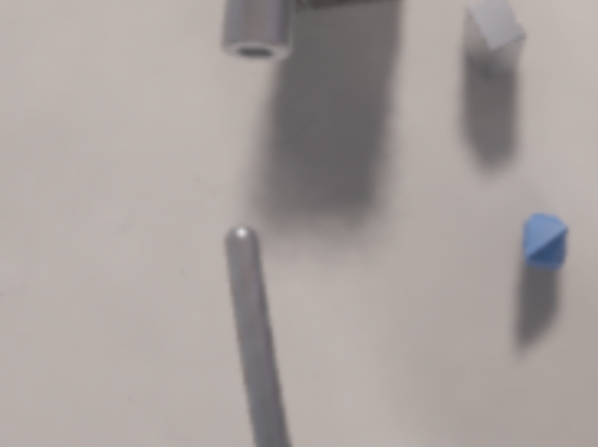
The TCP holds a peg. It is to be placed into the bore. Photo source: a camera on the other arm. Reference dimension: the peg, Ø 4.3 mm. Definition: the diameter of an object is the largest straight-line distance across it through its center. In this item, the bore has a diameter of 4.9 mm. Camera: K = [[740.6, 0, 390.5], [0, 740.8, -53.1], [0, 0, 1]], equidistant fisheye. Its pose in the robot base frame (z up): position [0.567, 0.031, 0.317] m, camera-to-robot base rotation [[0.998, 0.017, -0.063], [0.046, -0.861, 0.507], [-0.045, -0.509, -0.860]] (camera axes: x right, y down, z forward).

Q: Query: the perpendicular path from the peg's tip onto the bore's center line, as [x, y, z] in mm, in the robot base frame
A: [0.6, 0.1, -0.8]
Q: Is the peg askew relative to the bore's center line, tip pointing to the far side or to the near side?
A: Far side
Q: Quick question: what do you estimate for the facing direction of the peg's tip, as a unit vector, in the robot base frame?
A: [-0.22, 0.97, 0.01]
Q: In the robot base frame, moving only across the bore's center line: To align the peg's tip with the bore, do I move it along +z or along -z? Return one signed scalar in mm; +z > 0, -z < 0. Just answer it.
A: -1
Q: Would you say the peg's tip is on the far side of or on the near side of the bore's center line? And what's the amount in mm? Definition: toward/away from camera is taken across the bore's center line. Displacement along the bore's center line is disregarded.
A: Near side, 1 mm
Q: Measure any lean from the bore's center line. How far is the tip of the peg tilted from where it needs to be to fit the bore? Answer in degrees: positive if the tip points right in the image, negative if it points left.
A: -9.5°
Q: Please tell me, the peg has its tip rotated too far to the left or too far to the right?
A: Too far to the left.
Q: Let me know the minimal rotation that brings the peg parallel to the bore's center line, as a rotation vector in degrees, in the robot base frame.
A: [5, 1, -11]
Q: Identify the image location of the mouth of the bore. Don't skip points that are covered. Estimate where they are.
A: x=255, y=52
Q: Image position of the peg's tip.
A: x=239, y=225
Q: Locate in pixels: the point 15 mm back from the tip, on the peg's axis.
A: x=256, y=346
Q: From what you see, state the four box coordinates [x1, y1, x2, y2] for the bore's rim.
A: [237, 47, 274, 57]
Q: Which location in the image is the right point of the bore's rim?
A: x=274, y=54
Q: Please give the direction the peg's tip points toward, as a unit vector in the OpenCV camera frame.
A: [-0.18, -0.85, 0.50]
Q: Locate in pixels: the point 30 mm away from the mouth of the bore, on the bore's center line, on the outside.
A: x=243, y=287
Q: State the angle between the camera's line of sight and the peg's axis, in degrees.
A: 79.5°
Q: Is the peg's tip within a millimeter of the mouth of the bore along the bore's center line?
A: No
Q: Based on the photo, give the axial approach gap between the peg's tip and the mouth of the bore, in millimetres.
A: 22 mm
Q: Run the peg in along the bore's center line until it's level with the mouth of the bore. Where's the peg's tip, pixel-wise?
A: x=249, y=50
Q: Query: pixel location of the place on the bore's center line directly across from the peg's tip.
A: x=245, y=226
